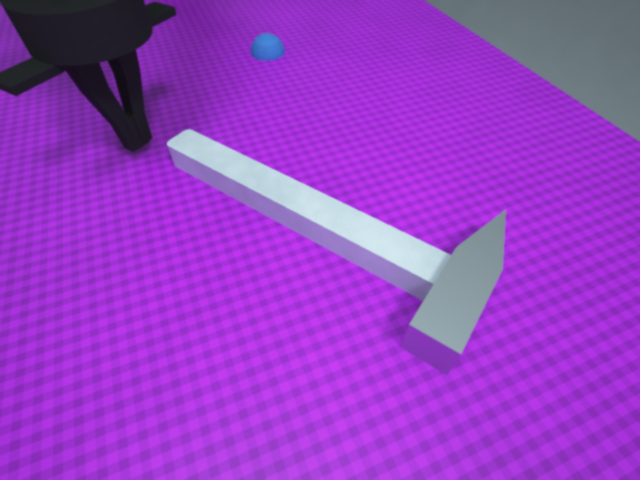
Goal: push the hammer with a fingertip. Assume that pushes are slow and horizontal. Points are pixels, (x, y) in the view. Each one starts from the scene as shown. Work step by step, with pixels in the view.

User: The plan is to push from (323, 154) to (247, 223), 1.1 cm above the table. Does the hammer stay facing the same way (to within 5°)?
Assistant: Center of mass: (435, 279)
Looking along the push, its line passes 12.0 cm right of the center of mass.
Pushing on the right turns it counterclockwise.
Answer: No

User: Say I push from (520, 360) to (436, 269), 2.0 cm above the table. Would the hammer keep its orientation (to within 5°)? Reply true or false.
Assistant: Center of mass: (435, 279)
Looking along the push, its line passes 0.1 cm right of the center of mass.
That leaves almost no lever to turn it.
Answer: true

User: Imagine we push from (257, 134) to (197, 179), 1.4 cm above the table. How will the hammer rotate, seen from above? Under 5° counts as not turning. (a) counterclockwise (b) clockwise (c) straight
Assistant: Center of mass: (435, 279)
Looking along the push, its line passes 17.6 cm right of the center of mass.
Pushing on the right turns it counterclockwise.
Answer: a

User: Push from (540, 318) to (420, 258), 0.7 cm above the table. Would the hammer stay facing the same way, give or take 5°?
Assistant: Center of mass: (435, 279)
Looking along the push, its line passes 1.4 cm right of the center of mass.
Pushing on the right turns it counterclockwise.
Answer: No.

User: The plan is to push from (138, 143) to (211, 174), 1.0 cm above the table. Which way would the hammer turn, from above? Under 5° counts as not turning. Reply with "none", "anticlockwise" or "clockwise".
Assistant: Center of mass: (435, 279)
Looking along the push, its line passes 0.8 cm left of the center of mass.
The fingertip meets that side 39° from head-on, so it slides along it, and the force ends up near the center of mass.
Answer: none

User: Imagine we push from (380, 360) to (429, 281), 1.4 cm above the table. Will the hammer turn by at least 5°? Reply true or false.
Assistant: Center of mass: (435, 279)
Looking along the push, its line passes 0.2 cm left of the center of mass.
That leaves almost no lever to turn it.
Answer: false
